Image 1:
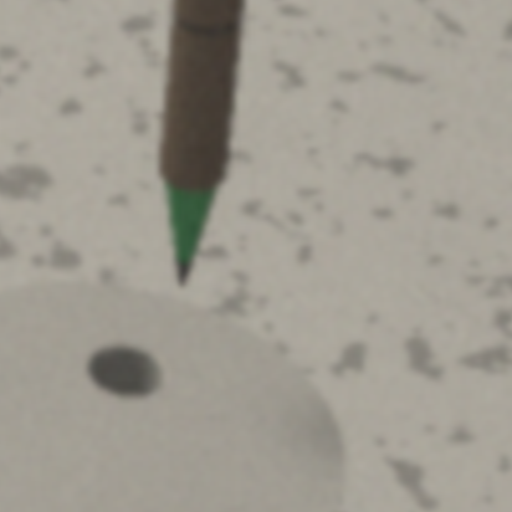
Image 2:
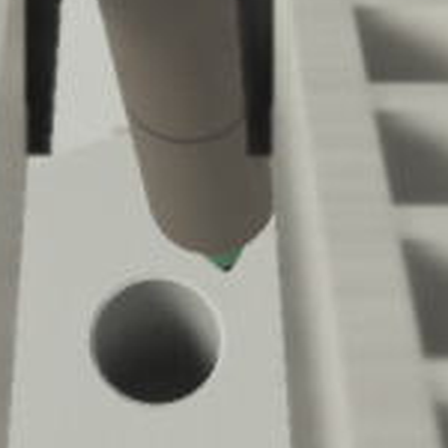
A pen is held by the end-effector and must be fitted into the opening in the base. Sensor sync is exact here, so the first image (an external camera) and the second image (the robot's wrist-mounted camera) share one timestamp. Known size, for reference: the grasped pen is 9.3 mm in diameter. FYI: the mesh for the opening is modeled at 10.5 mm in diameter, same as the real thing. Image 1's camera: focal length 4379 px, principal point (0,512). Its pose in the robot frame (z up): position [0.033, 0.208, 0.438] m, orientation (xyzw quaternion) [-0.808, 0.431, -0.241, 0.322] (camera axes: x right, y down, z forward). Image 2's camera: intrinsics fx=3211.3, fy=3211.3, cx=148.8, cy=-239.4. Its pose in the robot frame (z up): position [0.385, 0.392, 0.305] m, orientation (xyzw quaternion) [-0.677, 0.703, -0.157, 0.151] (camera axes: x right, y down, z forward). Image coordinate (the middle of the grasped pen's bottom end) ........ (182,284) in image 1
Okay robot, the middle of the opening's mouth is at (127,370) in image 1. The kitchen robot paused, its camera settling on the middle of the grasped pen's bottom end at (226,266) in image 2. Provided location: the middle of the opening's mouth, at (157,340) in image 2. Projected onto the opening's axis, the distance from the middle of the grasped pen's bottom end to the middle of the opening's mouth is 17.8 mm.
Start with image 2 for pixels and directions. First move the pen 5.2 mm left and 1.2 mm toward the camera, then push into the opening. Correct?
Not yet. Tilt the pen's rear end 4° right, pivoting on its lower end. Then make that move, and slide it straight in.
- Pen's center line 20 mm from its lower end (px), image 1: (193,163)
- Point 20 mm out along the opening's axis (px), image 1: (147,258)
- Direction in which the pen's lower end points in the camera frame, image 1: [-0.05, 0.76, 0.65]
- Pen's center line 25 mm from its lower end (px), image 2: (207,165)
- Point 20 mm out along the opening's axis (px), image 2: (157,270)
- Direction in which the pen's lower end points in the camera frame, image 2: [0.08, 0.43, 0.90]
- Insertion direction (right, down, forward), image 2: [0.00, 0.43, 0.90]
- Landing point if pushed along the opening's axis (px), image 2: (221,328)
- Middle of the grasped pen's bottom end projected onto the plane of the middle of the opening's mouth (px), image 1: (163,383)
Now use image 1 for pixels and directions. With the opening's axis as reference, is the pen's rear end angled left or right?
Left
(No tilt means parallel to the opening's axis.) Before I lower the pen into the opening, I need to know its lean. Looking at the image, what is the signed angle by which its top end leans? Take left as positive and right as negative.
4°
